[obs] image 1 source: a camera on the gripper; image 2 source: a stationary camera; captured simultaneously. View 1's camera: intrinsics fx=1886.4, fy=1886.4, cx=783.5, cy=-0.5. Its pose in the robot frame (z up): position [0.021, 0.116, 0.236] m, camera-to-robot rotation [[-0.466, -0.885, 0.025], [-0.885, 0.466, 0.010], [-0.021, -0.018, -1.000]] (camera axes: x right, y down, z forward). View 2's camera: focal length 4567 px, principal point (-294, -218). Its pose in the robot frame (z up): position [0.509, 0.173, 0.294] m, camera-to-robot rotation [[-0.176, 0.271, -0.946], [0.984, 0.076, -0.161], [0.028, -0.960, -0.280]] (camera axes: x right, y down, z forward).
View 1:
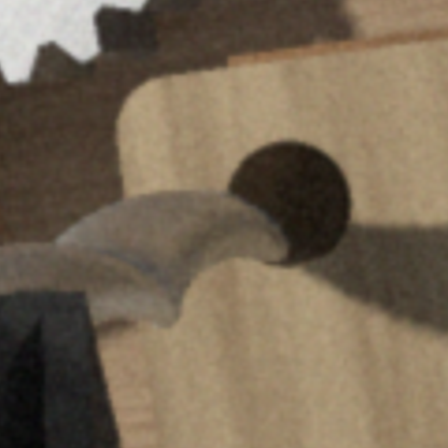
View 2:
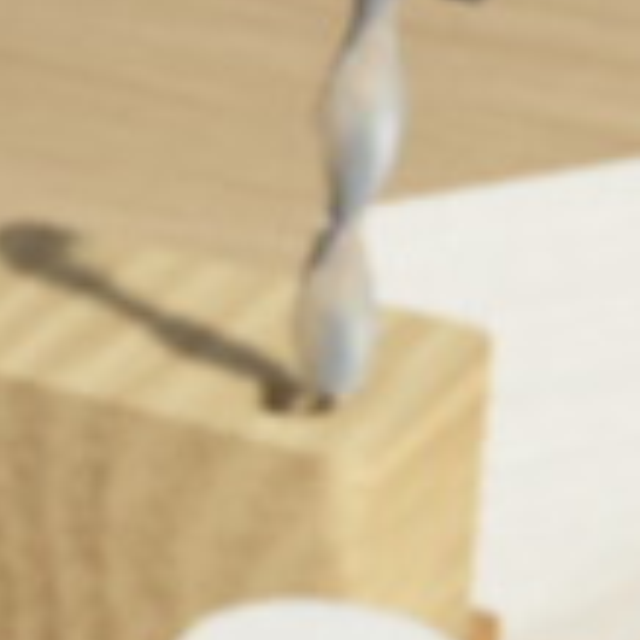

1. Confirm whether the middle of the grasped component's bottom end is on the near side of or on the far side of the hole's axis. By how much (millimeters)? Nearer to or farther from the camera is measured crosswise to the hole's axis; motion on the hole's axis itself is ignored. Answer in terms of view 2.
0 mm

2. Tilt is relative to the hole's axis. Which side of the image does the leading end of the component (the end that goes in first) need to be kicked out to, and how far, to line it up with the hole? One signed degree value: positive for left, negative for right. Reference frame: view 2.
-3°

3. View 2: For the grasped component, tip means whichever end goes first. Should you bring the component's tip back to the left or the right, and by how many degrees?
The right, 3°

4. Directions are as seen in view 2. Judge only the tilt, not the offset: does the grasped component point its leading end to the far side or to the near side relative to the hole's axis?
near side

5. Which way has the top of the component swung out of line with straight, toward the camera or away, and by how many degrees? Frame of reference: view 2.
Away from the camera, 2°

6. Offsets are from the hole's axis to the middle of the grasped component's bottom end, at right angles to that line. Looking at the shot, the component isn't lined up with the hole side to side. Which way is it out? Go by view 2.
Right
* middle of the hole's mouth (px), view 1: (288, 204)
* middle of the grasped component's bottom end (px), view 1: (235, 224)
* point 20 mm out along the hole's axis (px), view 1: (207, 229)
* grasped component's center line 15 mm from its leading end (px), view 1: (164, 256)
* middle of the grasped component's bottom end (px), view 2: (325, 380)
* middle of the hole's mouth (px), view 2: (291, 400)
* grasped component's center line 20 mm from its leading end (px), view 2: (346, 214)
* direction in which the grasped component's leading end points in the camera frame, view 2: [-0.08, 0.96, 0.26]
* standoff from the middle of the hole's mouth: 3 mm
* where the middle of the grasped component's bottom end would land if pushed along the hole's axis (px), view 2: (323, 404)
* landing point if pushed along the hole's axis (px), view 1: (246, 221)

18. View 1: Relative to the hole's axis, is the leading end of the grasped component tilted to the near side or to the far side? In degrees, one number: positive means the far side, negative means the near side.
-2
